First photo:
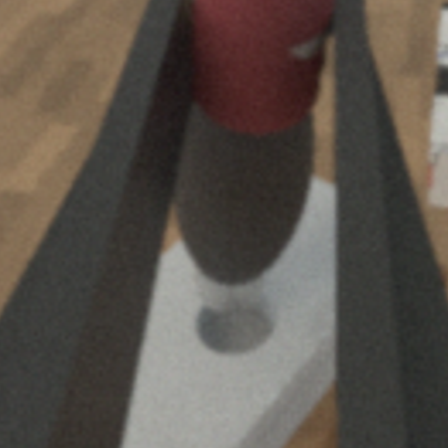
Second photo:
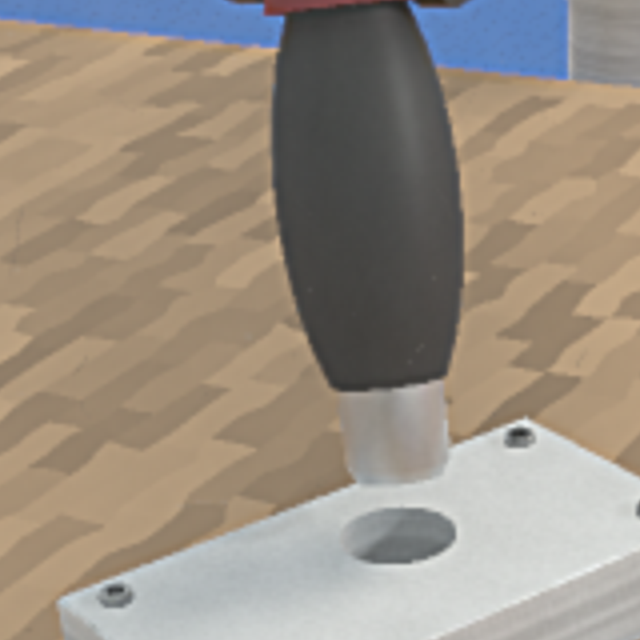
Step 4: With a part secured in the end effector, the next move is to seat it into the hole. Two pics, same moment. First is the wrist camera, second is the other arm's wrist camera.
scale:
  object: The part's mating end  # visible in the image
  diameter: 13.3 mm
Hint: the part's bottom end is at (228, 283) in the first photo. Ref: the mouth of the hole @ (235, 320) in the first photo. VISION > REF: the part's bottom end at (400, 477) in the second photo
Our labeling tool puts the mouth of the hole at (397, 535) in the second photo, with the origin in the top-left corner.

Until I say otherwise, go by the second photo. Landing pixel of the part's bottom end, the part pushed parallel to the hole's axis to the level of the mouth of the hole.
(404, 537)
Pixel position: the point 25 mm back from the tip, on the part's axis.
(377, 276)
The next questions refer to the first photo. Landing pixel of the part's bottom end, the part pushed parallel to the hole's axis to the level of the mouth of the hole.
(230, 319)
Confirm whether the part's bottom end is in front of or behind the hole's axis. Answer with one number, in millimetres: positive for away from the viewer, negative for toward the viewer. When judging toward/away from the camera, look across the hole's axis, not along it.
0
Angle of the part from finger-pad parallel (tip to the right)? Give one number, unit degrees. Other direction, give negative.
-7.9
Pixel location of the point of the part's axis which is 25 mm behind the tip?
(238, 203)
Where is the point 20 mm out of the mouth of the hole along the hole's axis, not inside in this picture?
(230, 235)
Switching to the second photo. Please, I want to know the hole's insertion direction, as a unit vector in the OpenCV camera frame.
[0.07, 0.84, 0.54]
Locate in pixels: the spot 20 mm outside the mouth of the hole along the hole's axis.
(387, 392)
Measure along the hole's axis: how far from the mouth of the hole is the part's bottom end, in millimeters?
9 mm
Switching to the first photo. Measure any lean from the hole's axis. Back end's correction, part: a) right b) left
b
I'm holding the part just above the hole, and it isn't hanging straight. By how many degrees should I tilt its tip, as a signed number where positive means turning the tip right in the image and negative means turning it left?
6.2°
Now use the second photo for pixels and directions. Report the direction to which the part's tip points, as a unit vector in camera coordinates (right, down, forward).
[0.11, 0.96, 0.27]
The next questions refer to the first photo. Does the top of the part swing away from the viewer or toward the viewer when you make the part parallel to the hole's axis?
Away
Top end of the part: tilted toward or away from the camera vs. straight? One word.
toward
